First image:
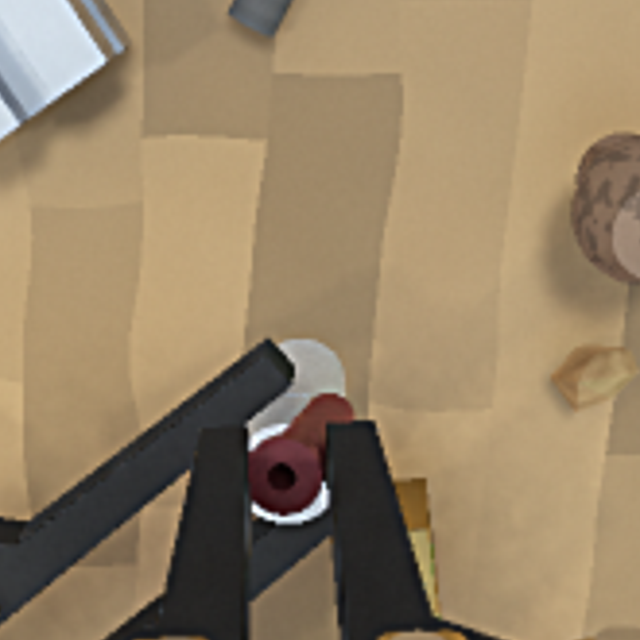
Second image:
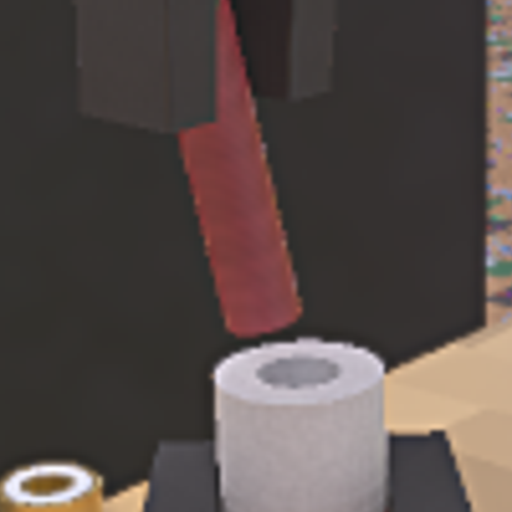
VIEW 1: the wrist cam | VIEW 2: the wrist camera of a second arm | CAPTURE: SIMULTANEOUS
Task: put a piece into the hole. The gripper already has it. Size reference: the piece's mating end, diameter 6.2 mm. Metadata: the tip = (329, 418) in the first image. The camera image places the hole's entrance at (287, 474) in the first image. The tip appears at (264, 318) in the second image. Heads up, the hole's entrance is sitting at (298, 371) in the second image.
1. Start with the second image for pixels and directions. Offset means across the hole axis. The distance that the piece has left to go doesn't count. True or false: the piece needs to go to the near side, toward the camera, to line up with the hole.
True

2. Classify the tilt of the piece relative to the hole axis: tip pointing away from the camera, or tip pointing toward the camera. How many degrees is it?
away, 2°

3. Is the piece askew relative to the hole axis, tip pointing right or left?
right
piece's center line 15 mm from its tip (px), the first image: (305, 447)
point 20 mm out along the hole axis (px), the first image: (278, 539)
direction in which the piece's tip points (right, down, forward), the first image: [0.30, -0.30, 0.91]
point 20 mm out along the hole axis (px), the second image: (288, 113)
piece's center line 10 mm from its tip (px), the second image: (235, 202)
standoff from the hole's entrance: 1.2 mm
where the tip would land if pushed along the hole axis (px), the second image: (264, 332)
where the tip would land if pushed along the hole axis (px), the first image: (329, 414)

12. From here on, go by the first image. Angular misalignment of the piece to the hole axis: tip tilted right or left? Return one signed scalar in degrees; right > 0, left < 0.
+9

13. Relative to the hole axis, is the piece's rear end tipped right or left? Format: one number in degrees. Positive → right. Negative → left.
-9

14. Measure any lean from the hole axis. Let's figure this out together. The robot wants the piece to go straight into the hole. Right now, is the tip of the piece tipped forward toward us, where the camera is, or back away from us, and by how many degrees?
Back away from us, 6 degrees.

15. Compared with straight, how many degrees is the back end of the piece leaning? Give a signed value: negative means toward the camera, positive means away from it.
-6°
